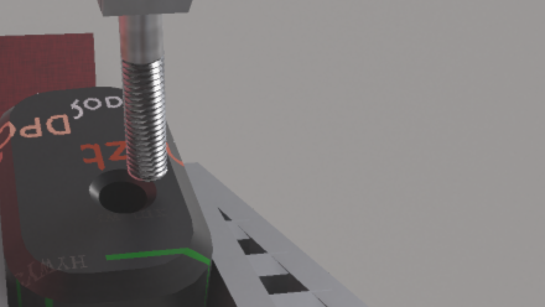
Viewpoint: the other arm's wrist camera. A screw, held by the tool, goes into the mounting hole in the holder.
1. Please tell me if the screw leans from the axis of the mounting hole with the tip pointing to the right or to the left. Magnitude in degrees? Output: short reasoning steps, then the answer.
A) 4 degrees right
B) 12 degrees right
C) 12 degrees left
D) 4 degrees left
Tip at (147, 170)
10 mm back along its center line: (143, 87)
If it were straight, that would be at (150, 88)
The difference has a component of 7.1 px to the left
At about 10.91 px/mm, that's 7.1 / 10.91 = 0.7 mm
Its rear end leans asin(0.7 / 10) = 4° that way, so its tip points to the right
Answer: A
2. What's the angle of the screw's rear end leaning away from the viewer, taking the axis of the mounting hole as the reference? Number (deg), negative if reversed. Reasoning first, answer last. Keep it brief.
Tip at (147, 170)
10 mm back along its center line: (143, 87)
If it were straight, that would be at (150, 88)
The difference has a component of 1.6 px away from the viewer
At about 6.01 px/mm, that's 1.6 / 6.01 = 0.3 mm
Its rear end leans asin(0.3 / 10) = 2° that way, so its tip points toward the viewer
Answer: 2
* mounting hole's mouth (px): (122, 190)
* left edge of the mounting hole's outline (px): (98, 189)
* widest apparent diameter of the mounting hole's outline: 49 px
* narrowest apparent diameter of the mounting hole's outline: 32 px
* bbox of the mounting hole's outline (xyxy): [98, 174, 147, 207]
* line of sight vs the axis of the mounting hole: 48 degrees
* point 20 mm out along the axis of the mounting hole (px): (126, 19)
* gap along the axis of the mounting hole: 2.4 mm
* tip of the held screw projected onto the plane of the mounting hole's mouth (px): (146, 188)
